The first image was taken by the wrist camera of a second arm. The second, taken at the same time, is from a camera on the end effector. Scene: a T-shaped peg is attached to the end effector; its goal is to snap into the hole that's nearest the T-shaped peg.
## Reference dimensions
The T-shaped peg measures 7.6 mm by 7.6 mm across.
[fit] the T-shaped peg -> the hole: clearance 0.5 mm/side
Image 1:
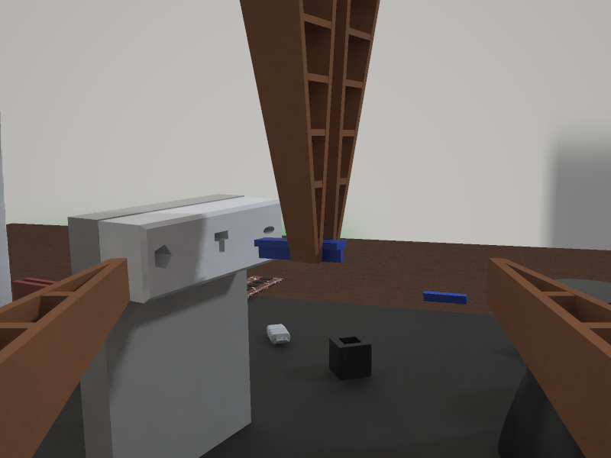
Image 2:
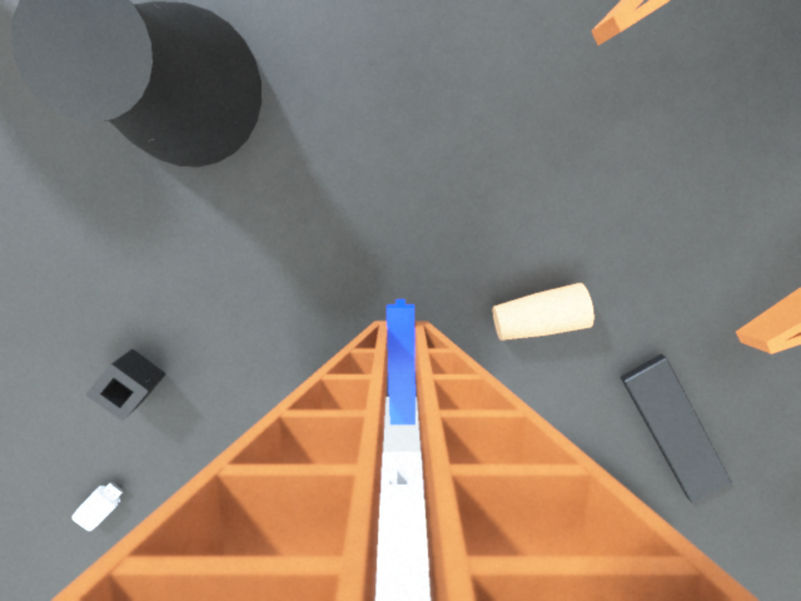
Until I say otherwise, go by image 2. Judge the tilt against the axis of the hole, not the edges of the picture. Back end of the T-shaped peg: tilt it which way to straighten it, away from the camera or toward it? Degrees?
Away from the camera, 3°
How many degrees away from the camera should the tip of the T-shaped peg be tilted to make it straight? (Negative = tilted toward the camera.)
-3°
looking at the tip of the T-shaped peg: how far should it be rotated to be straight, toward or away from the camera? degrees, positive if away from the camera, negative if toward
-3°
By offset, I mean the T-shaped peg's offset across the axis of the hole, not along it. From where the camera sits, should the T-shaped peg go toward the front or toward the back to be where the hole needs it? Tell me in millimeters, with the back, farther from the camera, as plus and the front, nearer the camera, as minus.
-0.7 mm
